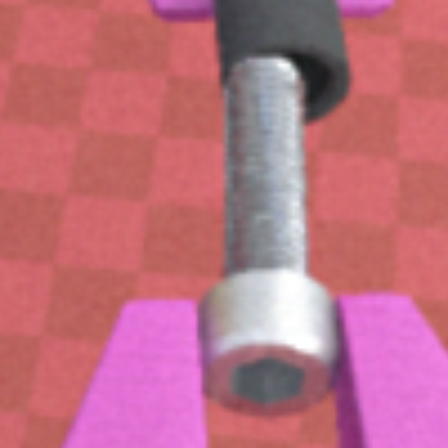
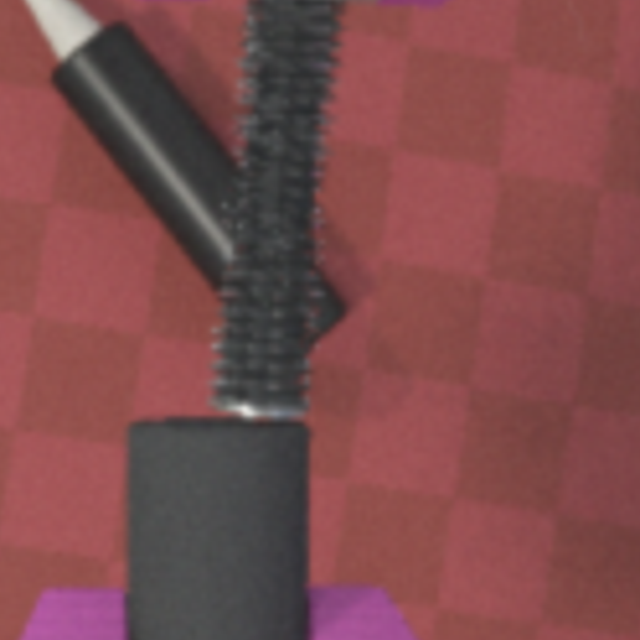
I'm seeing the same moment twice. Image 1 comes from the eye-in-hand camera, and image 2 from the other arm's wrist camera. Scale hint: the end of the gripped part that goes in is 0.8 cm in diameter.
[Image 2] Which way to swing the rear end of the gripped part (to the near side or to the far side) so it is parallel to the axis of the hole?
far side
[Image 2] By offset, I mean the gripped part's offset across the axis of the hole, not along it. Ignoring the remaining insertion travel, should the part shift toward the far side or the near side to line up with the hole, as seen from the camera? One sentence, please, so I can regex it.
It should shift toward the far side.
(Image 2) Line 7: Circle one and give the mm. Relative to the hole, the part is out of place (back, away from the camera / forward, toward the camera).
Forward, toward the camera, 1.3 mm
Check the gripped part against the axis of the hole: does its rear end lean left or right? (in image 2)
right
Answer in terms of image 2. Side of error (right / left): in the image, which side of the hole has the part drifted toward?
Right
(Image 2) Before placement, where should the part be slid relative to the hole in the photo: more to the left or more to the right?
It should be slid more to the left.
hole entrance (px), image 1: (287,87)
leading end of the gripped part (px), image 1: (263,84)
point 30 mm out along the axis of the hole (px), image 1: (319,328)
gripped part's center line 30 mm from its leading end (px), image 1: (266,314)
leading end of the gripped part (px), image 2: (257,410)
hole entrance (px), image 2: (218,422)
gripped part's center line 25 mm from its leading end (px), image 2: (289,62)
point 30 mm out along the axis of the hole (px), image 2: (218,11)
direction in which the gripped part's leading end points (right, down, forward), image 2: [-0.08, 0.98, 0.15]
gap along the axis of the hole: 1.0 mm
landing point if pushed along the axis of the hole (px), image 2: (257,424)
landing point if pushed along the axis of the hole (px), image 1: (262,76)
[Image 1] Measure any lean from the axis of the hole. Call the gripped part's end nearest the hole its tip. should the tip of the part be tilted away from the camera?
no
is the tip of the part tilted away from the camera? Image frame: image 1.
yes
